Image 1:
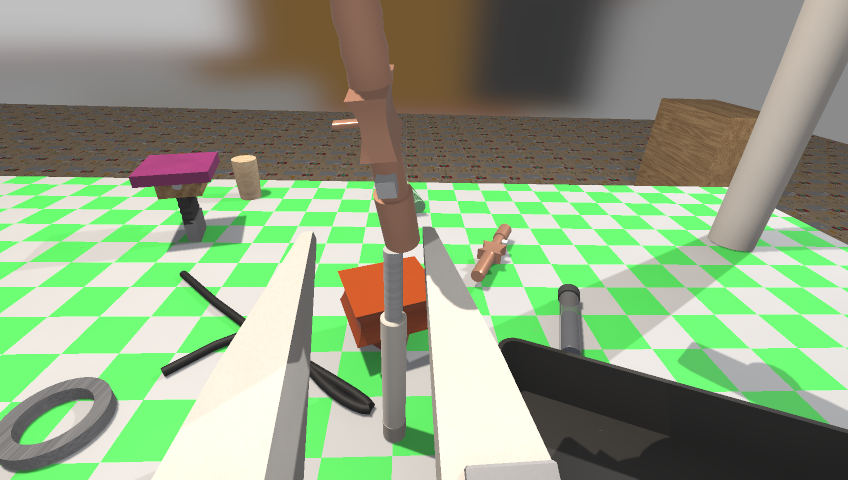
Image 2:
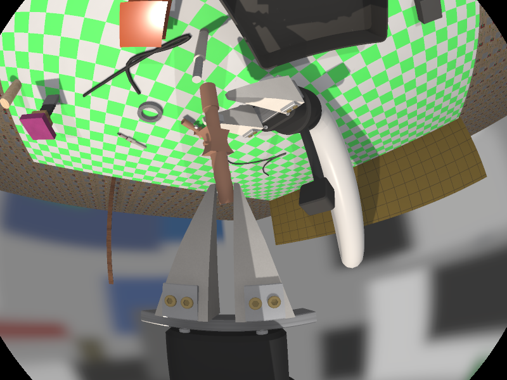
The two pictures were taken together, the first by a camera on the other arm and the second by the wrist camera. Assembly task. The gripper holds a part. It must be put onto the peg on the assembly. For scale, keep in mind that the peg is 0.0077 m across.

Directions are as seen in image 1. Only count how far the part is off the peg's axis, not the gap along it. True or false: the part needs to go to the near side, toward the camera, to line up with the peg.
False
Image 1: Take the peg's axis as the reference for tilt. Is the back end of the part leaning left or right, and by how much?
Left, 9°
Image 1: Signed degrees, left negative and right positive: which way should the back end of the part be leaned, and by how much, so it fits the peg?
+9°
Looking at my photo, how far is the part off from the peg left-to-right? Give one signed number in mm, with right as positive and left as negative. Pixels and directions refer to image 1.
+3.4 mm
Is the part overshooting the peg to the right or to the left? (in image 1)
right
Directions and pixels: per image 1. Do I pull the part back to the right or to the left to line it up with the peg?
left
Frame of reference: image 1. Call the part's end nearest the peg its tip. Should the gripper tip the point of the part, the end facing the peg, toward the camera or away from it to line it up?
Toward the camera
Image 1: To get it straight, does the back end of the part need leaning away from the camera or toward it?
Away from the camera
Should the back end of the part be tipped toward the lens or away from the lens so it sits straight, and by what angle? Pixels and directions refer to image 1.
Away from the lens, 14°
